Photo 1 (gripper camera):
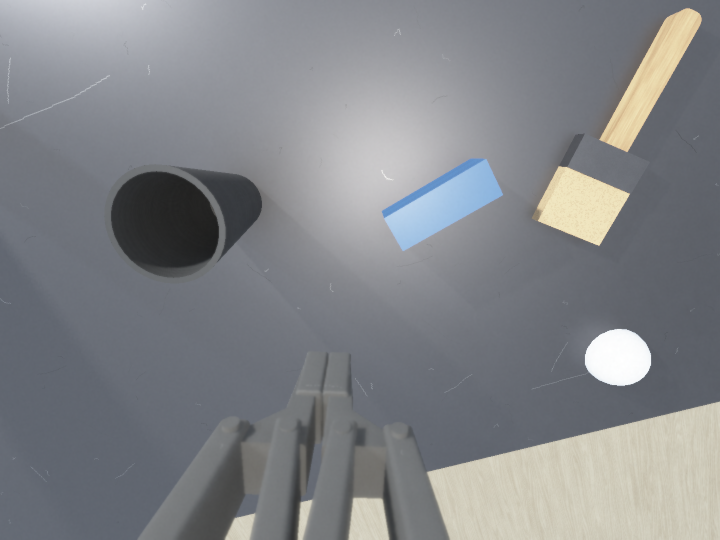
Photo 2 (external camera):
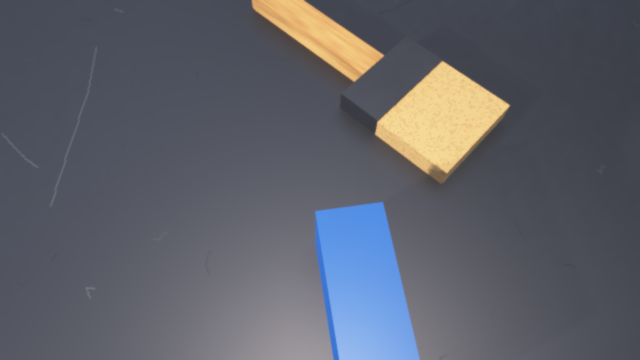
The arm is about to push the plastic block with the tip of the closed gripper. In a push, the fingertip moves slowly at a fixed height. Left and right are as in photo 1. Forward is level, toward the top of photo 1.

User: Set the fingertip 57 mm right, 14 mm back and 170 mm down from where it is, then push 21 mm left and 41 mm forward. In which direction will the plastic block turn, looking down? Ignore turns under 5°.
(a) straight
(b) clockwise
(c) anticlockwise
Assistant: b
